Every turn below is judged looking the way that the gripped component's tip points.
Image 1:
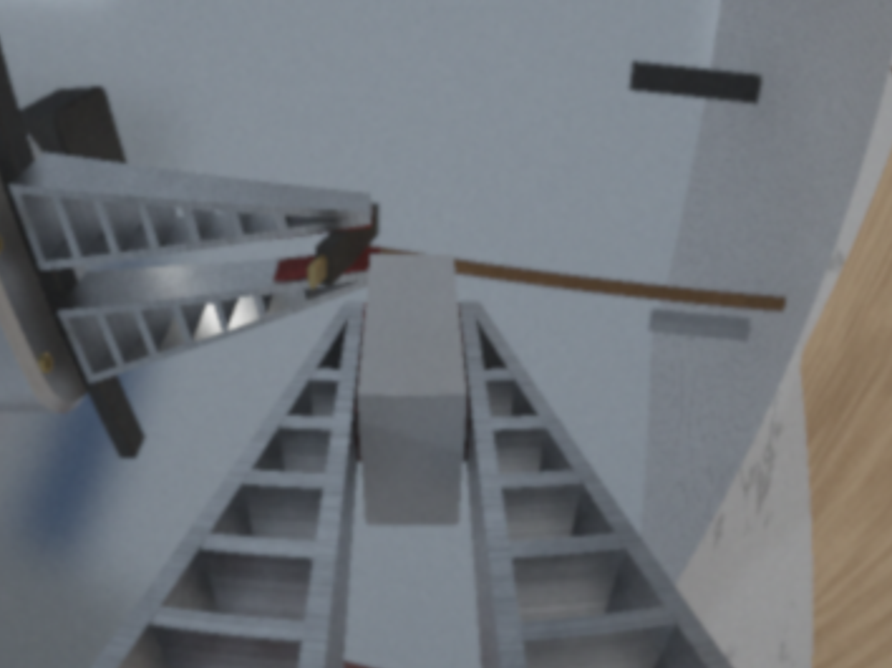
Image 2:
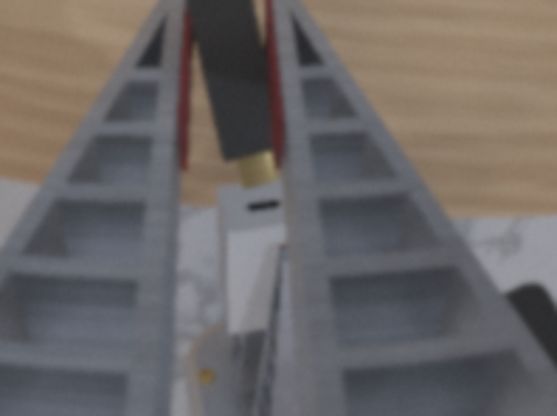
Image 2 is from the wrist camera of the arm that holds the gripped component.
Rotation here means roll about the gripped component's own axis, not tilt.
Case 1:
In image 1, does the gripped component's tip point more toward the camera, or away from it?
Toward
